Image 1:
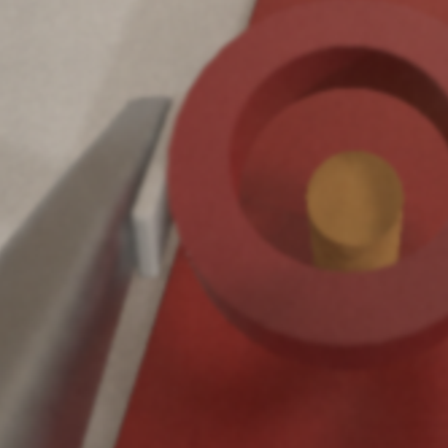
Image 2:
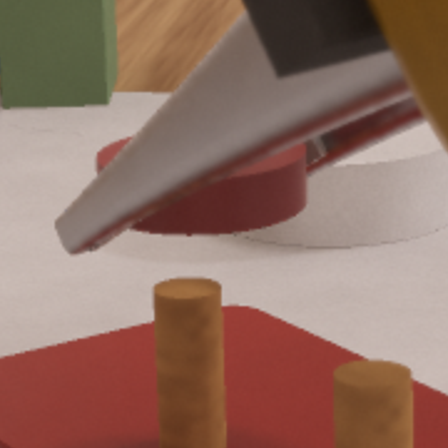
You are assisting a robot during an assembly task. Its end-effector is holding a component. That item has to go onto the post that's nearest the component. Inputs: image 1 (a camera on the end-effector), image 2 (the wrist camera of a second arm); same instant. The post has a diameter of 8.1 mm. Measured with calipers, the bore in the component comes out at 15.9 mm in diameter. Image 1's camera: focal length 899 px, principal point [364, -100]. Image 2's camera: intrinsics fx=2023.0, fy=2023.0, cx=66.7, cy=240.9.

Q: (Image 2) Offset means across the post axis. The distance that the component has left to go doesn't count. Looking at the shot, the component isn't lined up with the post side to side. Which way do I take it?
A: Left
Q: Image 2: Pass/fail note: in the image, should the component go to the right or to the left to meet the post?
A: To the left
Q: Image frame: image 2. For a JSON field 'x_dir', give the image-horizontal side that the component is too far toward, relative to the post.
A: right
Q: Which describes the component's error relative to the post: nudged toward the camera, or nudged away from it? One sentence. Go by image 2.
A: It's nudged toward the camera.
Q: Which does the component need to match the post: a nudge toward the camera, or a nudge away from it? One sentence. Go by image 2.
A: It needs a nudge away from the camera.
